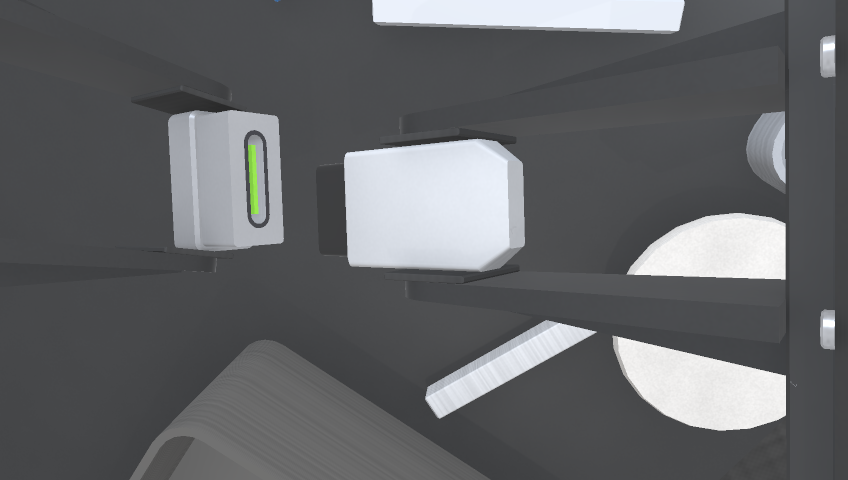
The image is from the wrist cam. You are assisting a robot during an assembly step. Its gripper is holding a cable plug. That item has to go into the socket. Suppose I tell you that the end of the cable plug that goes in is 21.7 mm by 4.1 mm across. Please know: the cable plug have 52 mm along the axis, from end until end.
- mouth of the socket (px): (257, 179)
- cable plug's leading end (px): (322, 210)
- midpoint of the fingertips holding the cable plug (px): (415, 207)
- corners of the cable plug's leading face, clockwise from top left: (314, 165), (327, 166), (330, 254), (318, 255)
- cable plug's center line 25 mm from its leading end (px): (404, 208)
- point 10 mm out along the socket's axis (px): (283, 177)
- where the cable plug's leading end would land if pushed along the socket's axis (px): (271, 212)
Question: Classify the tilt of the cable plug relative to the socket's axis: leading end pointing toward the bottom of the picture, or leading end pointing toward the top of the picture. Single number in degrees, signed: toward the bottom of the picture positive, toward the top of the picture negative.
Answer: 0
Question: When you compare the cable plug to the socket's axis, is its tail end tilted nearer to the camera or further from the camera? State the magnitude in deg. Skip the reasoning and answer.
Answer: 0°
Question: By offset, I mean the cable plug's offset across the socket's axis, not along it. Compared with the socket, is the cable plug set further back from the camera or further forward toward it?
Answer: Further back
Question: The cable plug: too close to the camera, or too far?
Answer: Too far
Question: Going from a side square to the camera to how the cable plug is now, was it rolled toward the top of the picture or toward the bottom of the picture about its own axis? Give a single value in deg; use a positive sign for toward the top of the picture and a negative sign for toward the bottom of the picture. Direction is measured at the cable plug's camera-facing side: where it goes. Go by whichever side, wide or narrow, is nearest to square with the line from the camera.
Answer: 0
